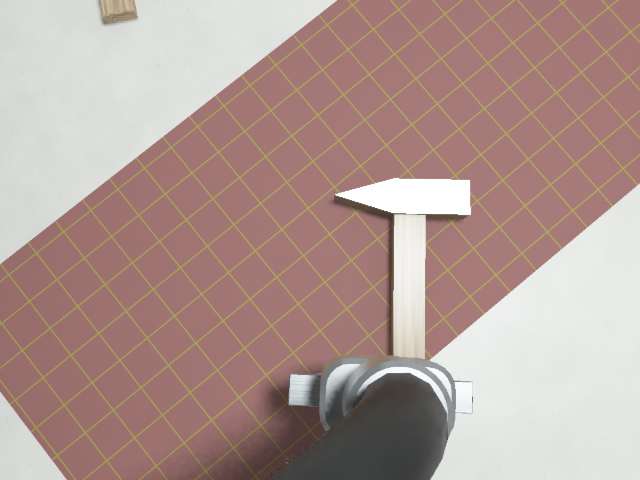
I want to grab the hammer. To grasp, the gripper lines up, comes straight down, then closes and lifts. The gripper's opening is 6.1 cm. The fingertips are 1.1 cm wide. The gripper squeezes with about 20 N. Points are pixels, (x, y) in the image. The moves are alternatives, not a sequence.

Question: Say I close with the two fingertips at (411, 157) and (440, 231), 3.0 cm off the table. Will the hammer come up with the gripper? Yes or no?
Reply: No

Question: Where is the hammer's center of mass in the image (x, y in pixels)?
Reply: (412, 210)

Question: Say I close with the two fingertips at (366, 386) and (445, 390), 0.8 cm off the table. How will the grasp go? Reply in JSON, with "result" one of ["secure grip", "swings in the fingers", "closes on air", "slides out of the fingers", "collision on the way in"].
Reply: {"result": "swings in the fingers"}

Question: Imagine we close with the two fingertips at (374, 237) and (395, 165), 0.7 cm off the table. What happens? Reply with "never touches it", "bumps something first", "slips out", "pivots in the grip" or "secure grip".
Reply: secure grip
